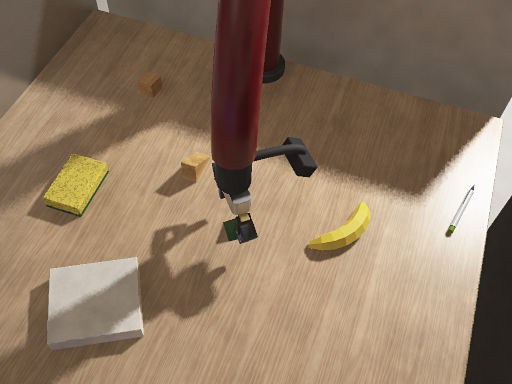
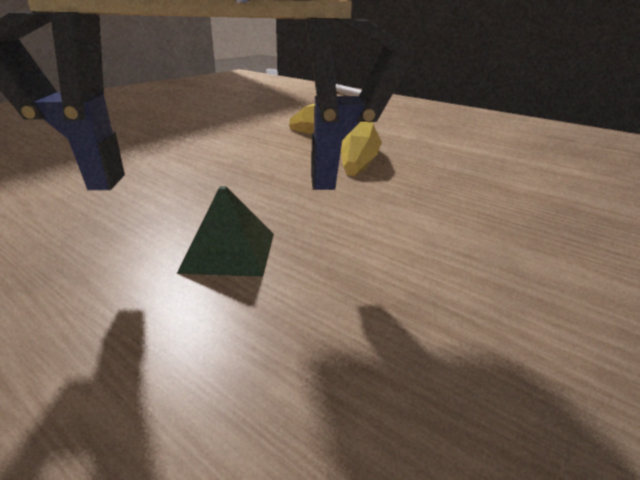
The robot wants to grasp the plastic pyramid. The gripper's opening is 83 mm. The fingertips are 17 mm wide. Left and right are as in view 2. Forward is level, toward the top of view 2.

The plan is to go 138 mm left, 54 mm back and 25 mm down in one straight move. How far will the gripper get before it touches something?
About 69 mm
